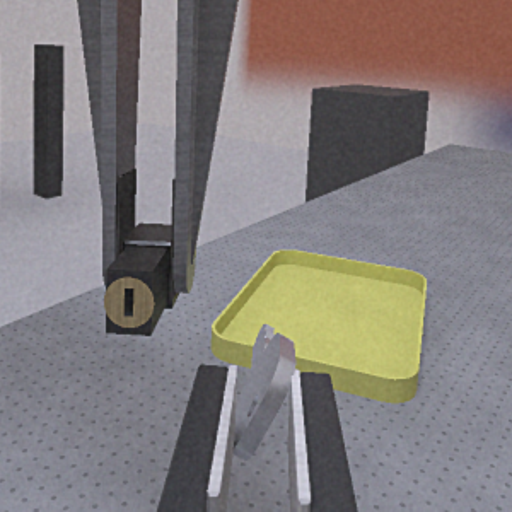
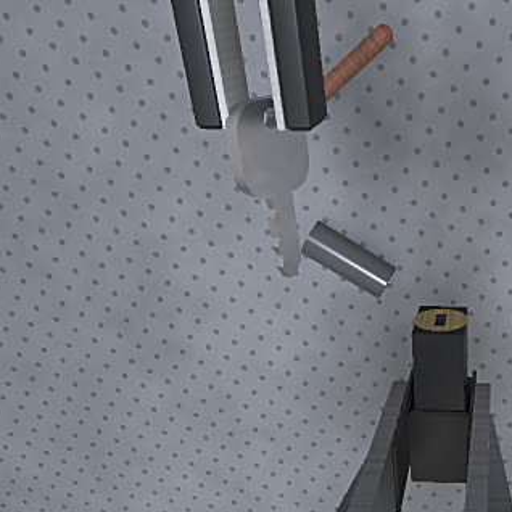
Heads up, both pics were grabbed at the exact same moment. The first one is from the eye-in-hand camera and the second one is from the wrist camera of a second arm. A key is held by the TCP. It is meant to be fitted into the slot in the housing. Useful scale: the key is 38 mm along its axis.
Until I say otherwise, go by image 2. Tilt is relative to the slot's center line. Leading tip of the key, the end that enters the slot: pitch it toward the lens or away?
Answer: Toward the lens
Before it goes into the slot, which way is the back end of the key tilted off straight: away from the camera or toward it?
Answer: The back end is tilted 2° toward the camera.
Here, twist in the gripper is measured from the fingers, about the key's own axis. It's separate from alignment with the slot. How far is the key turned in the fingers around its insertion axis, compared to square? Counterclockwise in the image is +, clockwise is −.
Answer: -27°
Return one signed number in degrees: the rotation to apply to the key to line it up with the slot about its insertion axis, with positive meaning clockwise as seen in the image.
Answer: -27
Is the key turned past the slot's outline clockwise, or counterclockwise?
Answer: clockwise
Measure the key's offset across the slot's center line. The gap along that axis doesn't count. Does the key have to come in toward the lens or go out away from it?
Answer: in
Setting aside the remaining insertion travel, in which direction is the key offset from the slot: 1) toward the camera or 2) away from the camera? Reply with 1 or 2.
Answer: 2
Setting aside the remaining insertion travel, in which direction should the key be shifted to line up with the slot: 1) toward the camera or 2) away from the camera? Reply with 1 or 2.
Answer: 1
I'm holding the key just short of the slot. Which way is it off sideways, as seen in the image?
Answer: Left.
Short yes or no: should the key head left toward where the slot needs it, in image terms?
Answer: No
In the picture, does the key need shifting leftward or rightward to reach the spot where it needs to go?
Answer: It needs shifting rightward.
